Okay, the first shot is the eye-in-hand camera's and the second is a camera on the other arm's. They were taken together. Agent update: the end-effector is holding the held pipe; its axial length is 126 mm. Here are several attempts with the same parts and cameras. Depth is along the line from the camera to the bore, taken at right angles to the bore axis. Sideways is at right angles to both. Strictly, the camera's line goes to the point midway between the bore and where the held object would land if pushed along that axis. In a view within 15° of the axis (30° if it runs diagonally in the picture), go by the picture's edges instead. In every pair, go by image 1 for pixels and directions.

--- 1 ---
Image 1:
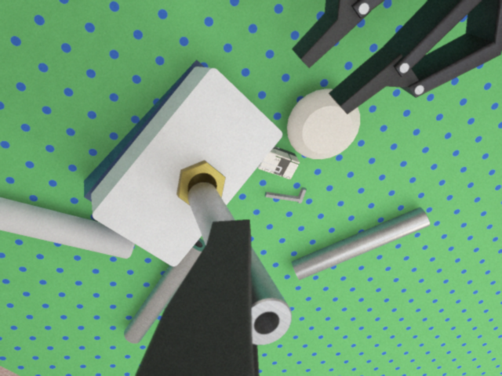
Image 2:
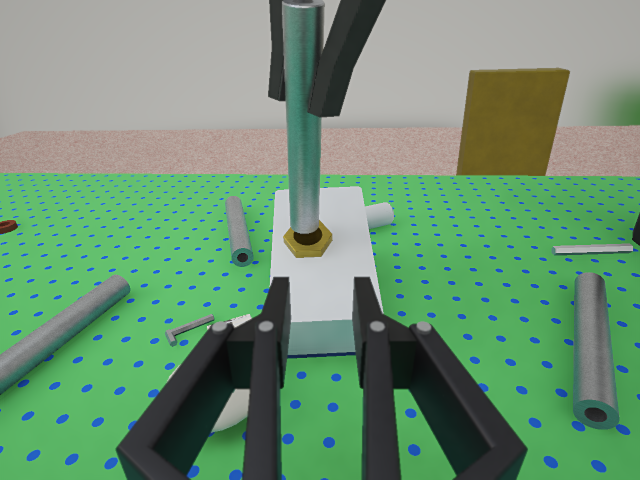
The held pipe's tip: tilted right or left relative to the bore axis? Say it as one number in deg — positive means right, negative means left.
5.3
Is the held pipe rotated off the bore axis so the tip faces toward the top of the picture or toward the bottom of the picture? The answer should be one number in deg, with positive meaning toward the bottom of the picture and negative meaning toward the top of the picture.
-1.4
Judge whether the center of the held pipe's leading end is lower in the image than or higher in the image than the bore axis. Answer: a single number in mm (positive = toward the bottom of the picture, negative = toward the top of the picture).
4
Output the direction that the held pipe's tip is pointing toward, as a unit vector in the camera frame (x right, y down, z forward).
[-0.28, -0.32, 0.90]

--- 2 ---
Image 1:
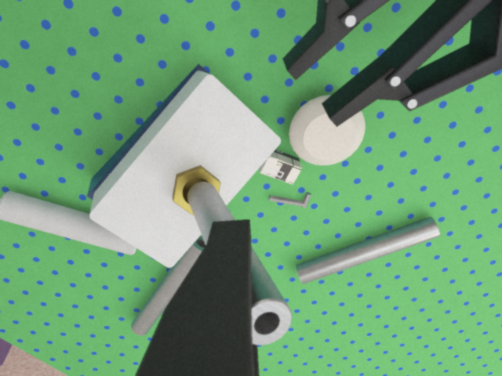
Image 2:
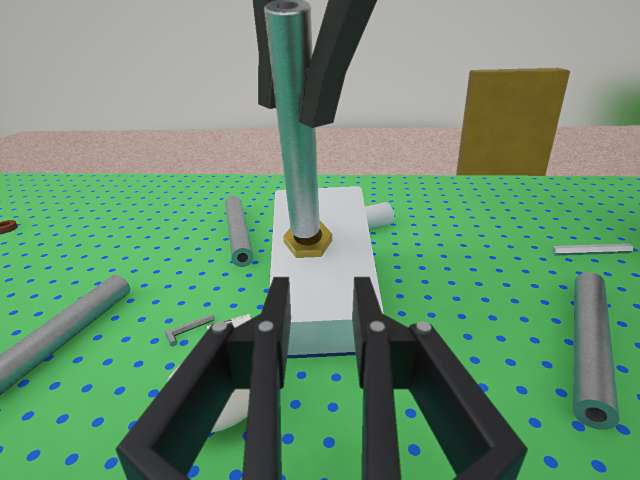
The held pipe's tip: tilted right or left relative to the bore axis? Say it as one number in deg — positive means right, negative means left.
0.0
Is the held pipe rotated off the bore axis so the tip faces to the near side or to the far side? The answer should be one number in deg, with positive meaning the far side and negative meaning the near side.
-0.2
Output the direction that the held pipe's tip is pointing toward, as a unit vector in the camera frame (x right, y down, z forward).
[-0.28, -0.33, 0.90]

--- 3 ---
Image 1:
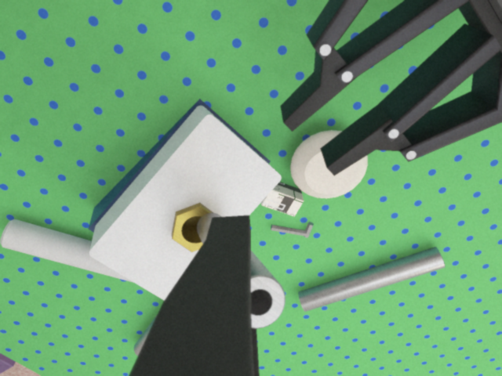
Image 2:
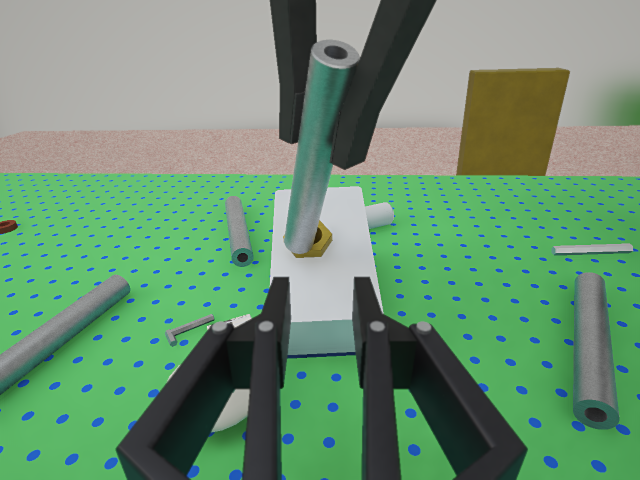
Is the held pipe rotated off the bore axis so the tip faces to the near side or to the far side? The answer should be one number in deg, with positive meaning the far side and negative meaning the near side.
13.0
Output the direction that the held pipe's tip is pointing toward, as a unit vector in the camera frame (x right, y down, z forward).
[-0.22, -0.11, 0.97]

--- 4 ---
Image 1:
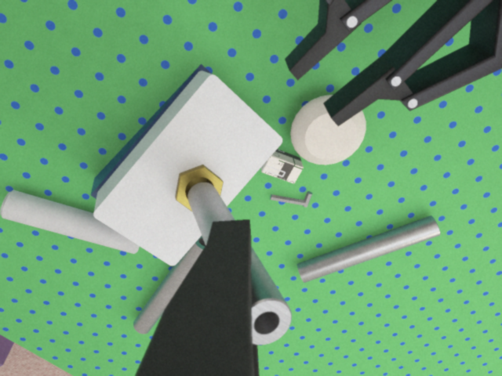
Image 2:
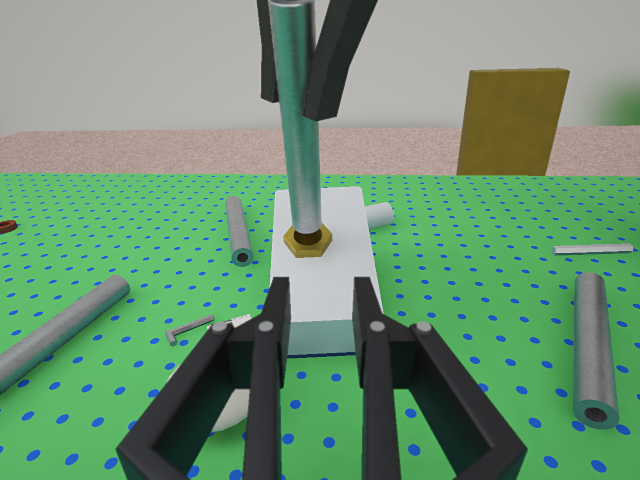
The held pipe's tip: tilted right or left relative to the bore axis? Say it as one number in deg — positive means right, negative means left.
0.0
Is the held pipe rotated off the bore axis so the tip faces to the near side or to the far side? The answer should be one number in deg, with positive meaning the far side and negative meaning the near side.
0.0
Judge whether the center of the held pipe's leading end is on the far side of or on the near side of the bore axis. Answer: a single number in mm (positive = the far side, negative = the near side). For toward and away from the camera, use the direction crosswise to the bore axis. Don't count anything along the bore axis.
0
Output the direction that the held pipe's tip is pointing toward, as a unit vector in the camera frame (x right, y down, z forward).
[-0.28, -0.32, 0.90]

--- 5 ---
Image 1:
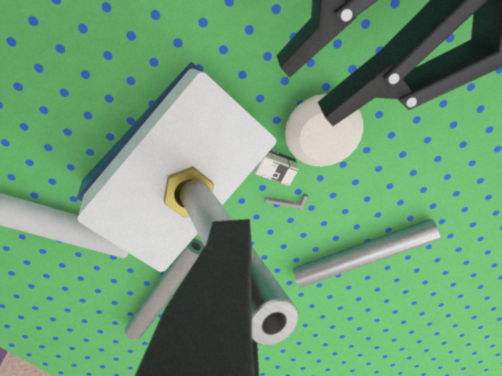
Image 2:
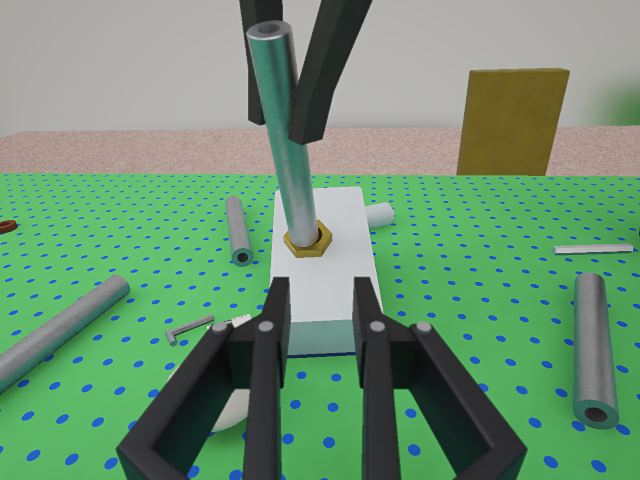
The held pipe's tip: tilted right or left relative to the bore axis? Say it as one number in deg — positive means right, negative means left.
-2.7
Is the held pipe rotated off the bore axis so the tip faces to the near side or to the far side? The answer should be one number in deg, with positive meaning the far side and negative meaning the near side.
-2.4
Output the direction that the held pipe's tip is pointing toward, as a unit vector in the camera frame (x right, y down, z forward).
[-0.34, -0.34, 0.88]

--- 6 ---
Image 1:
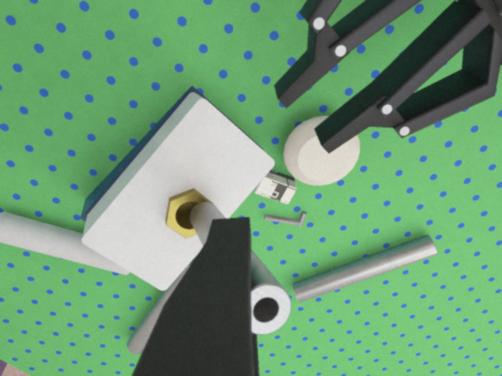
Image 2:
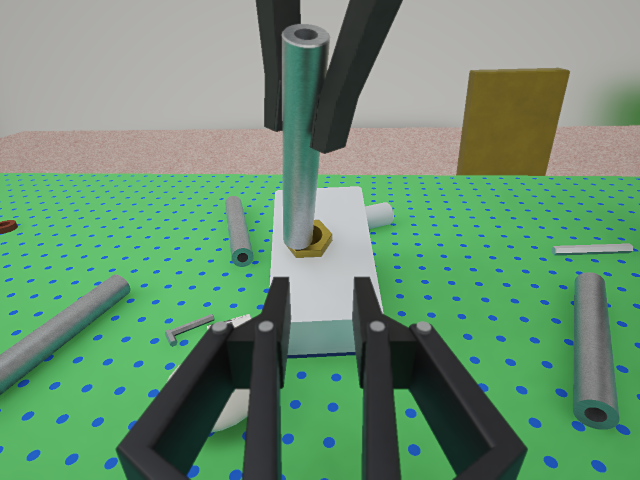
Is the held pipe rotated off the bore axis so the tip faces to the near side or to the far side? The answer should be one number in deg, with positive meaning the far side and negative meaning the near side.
7.1
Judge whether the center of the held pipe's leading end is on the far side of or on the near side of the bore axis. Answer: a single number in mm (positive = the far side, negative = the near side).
3
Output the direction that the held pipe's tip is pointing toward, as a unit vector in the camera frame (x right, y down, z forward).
[-0.27, -0.19, 0.94]
